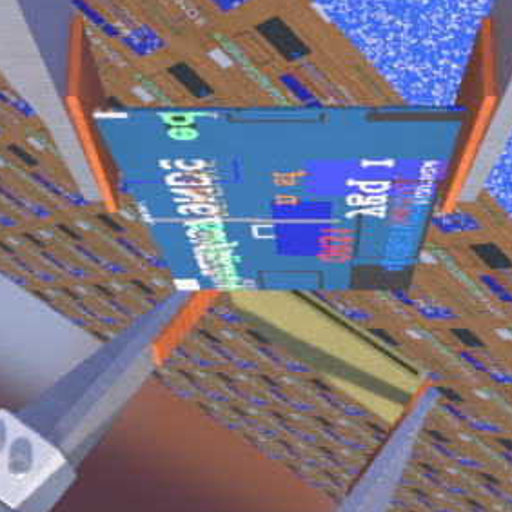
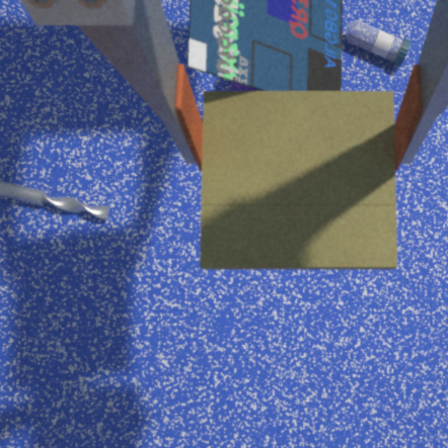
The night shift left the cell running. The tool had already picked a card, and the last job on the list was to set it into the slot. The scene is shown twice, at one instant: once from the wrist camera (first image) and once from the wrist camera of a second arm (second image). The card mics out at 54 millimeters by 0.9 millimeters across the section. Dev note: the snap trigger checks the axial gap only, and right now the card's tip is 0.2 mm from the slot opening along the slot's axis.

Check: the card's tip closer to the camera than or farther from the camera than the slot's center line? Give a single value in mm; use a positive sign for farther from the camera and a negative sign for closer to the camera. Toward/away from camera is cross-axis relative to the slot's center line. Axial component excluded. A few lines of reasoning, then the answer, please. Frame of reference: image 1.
Image 1: tip at (292, 288), slot at (321, 308)
Image 2: tip at (271, 93), slot at (298, 93)
Let g be the gap along the axis, d the offset away from image 1's camera, and s the offset to the right in image 1
s ≈ -6.6 mm
In image 1 it looks 4.7 mm out along the axis: 0.31 g + 0.95 d + 0.05 s = 4.7
In image 2 it looks 0.1 mm out along the axis: 0.89 g - 0.35 d - 0.28 s = 0.1
Solving: g = 0.1 mm, d = 5.3 mm
Answer: 5.3

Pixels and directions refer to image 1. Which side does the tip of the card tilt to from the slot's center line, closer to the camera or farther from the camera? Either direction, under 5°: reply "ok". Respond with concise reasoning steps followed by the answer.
Tip at (292, 288)
50 mm back along its center line: (284, 205)
If it were straight, that would be at (284, 197)
The difference has a component of 8.6 px closer to the camera
At about 5.16 px/mm, that's 8.6 / 5.16 = 1.7 mm
Its rear end leans asin(1.7 / 50) = 2° that way, so its tip points farther from the camera
Answer: ok

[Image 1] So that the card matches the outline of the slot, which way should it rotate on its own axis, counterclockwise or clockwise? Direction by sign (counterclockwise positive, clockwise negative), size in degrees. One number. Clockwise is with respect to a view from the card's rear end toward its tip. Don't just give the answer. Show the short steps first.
Across its tip, its midline runs from (184, 288) to (402, 289)
Matched to the slot, that would run from (205, 229) to (382, 349)
So it's rolled about 34° counterclockwise
Answer: -34

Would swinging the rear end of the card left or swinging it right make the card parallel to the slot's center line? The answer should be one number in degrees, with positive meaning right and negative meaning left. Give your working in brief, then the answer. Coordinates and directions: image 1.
Tip at (292, 288)
50 mm back along its center line: (284, 205)
If it were straight, that would be at (284, 197)
The difference has a component of 0.1 px left
At about 5.48 px/mm, that's 0.1 / 5.48 = 0.0 mm
Its rear end leans asin(0.0 / 50) = 0° that way
Answer: 0

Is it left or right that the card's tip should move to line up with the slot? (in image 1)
right

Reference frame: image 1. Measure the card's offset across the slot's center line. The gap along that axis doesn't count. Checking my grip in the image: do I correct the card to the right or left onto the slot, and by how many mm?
Right, 6.6 mm
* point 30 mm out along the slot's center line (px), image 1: (321, 262)
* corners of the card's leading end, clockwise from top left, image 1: (184, 286), (402, 287), (402, 291), (184, 289)
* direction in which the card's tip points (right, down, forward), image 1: [0.07, 0.13, 0.99]
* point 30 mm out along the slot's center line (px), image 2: (298, 2)
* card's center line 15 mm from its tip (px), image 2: (272, 46)
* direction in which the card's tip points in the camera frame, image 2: [-0.02, 1.00, -0.09]
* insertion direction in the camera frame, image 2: [0.00, 0.99, -0.11]
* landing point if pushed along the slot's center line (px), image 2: (271, 93)
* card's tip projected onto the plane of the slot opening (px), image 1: (292, 288)

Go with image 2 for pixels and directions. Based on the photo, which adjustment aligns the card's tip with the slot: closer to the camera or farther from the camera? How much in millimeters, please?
0.3 mm closer
